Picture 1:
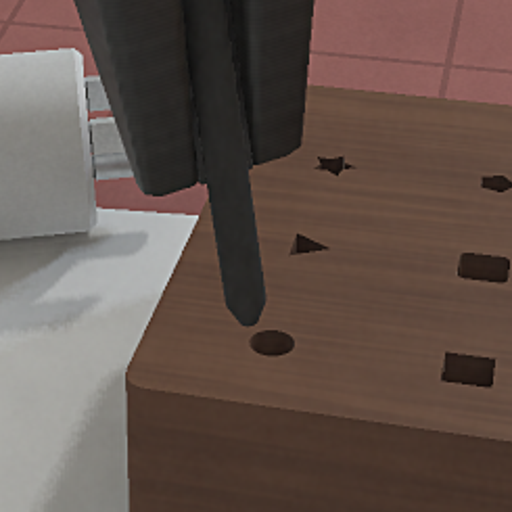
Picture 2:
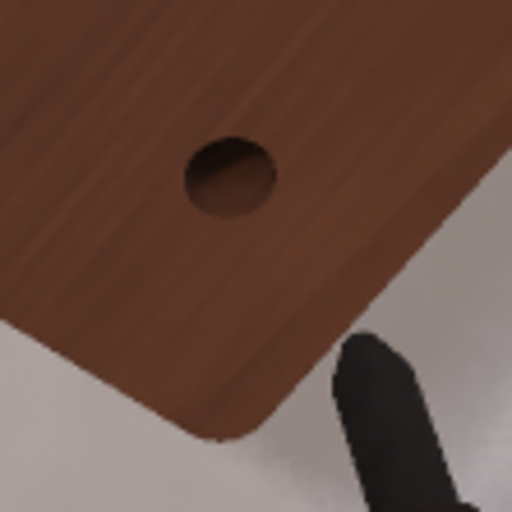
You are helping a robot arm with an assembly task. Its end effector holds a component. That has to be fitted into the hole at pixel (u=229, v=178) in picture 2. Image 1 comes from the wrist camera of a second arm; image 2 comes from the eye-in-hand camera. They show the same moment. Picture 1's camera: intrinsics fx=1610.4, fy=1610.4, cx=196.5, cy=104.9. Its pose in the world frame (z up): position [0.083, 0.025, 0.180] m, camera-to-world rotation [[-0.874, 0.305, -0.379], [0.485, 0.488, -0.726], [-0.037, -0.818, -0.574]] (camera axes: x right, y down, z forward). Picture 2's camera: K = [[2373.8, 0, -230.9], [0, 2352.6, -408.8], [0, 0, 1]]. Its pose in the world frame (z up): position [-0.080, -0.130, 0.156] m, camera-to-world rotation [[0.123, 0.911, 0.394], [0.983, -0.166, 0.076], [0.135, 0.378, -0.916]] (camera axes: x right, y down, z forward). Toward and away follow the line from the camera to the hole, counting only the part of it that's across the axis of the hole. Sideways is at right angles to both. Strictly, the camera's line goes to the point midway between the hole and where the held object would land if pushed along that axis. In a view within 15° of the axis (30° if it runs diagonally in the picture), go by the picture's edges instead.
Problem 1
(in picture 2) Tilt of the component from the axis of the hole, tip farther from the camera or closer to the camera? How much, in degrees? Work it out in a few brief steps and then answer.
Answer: If it were straight, the component would be seen about 37° from end-on
It's seen about 45° from end-on
Its rear end leans 45 - 37 = 8° farther from the camera, so its tip points closer to the camera
Final answer: closer, 8 degrees

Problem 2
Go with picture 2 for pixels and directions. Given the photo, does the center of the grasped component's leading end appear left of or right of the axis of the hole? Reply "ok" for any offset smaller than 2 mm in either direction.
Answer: right

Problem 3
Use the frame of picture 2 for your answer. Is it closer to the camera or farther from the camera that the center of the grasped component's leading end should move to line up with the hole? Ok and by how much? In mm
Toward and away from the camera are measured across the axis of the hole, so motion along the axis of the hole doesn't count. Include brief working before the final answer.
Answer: Picture 2: tip at [361, 346], hole at [229, 178]
Picture 1: tip at [248, 320], hole at [271, 342]
Let g be the gap along the axis, d the offset away from picture 2's camera, and s the offset to the right in picture 2
s ≈ 3.6 mm
In picture 2 it looks 11.0 mm out along the axis: 0.54 g + 0.84 d - 0.02 s = 11.0
In picture 1 it looks 2.4 mm out along the axis: 0.82 g - 0.41 d - 0.39 s = 2.4
Solving: g = 8.5 mm, d = 7.7 mm
Final answer: closer, 7.7 mm

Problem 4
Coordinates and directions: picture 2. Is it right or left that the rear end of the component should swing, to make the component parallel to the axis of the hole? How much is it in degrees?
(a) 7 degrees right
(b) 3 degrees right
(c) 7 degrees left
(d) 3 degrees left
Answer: b
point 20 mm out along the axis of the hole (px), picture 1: [275, 198]
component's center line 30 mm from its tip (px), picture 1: [214, 92]
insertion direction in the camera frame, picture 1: [0.00, 0.90, 0.44]
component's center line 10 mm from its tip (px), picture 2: [406, 482]
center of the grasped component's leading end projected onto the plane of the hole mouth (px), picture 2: [326, 261]
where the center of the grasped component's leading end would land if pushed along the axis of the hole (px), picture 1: [247, 381]
